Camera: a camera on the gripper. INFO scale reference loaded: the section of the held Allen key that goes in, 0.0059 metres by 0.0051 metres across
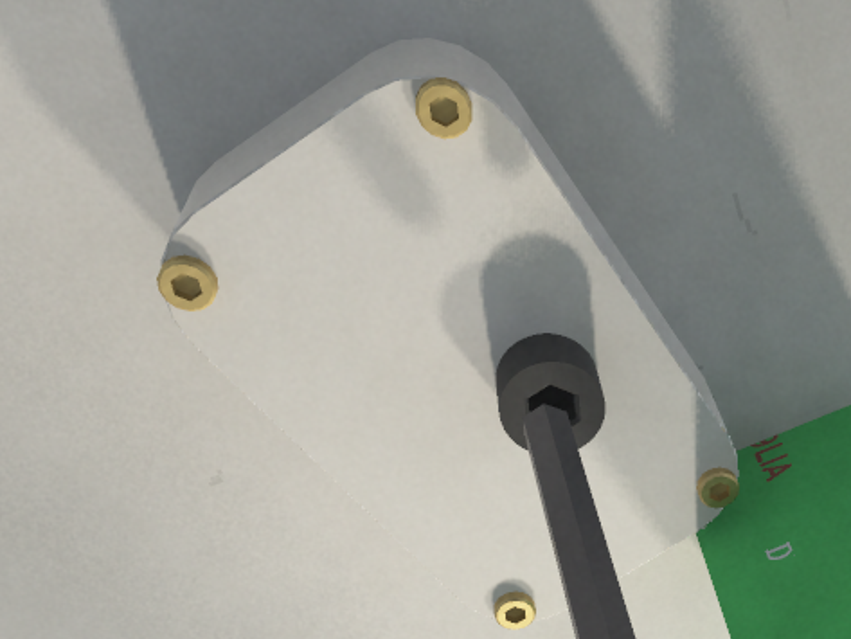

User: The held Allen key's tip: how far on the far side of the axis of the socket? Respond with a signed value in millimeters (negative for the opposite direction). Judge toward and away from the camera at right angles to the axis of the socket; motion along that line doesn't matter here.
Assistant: -2.9
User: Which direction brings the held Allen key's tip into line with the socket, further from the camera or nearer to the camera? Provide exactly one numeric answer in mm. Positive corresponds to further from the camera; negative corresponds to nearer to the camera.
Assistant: 2.9
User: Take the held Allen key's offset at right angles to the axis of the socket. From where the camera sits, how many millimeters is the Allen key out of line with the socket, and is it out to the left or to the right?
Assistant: 1.2 mm, to the left
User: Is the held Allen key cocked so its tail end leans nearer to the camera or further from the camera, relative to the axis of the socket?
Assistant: Further
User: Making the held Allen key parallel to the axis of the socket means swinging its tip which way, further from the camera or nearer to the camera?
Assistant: Further
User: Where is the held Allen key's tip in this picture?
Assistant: [545, 423]
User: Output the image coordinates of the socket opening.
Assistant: [552, 410]
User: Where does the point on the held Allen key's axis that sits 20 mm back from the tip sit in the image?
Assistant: [575, 530]
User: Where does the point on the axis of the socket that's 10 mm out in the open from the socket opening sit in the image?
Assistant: [560, 450]
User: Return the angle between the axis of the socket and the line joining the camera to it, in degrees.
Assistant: 29
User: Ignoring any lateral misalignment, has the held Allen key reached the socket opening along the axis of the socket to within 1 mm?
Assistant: No
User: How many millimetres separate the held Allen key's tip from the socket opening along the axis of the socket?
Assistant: 8.2 mm
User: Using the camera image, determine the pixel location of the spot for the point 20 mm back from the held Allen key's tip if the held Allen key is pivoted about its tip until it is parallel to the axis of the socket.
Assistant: [561, 517]
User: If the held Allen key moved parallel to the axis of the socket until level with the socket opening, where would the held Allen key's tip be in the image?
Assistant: [539, 390]
